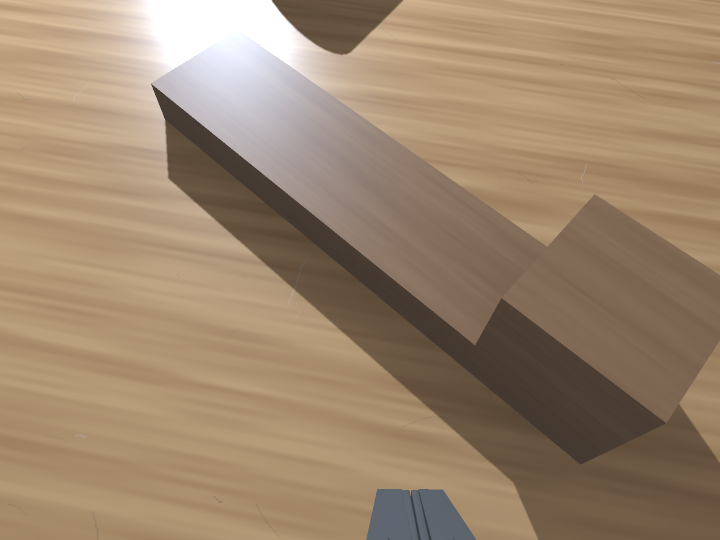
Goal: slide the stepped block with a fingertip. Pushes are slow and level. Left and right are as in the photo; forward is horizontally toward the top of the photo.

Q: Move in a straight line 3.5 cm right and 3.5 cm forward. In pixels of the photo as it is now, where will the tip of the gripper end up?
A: (585, 335)

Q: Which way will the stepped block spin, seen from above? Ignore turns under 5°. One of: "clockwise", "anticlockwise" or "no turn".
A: anticlockwise
